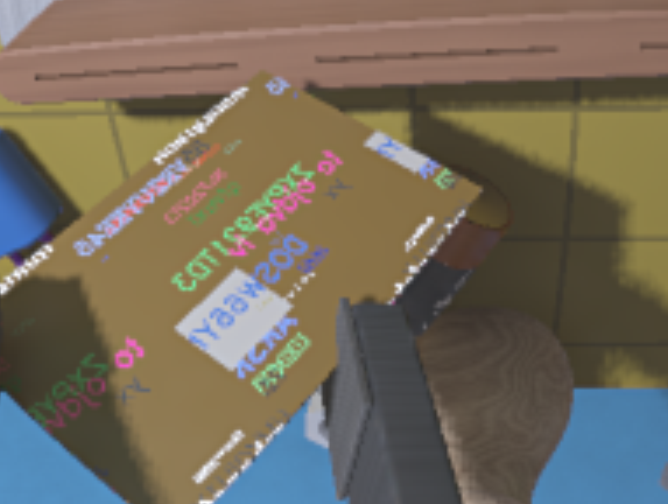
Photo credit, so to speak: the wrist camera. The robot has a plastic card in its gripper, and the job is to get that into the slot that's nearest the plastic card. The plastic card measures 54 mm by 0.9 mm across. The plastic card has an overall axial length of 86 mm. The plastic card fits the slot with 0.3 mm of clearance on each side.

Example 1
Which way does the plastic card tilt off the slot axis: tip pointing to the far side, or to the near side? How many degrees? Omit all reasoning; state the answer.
12° to the near side
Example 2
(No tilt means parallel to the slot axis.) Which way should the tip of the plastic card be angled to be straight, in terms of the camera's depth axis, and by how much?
Away from the camera, 12°
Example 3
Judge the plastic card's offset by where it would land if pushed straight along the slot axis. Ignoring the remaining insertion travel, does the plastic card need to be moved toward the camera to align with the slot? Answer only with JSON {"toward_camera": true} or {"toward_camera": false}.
{"toward_camera": true}
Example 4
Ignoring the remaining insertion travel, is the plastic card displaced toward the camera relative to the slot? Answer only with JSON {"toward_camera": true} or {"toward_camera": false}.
{"toward_camera": false}
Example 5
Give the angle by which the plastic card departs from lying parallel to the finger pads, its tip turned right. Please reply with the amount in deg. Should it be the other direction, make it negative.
40
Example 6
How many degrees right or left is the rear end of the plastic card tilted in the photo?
27° left.
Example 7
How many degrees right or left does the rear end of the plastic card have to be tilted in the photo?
27° right.
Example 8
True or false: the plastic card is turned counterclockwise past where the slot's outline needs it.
False
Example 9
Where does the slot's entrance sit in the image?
(435, 55)
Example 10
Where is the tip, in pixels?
(367, 126)
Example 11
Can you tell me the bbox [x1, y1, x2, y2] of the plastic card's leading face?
[267, 71, 477, 187]
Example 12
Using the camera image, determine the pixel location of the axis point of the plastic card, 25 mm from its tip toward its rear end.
(291, 200)
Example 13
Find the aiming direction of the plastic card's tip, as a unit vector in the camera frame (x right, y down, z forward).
[0.65, -0.55, 0.52]
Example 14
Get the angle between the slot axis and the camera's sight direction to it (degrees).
26
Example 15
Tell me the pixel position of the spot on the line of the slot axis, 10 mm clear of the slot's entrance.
(434, 76)
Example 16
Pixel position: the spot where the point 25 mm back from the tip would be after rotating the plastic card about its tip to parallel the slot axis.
(351, 199)
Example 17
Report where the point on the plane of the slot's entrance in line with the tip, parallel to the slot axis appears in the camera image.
(378, 71)
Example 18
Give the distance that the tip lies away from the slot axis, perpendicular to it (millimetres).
13.7
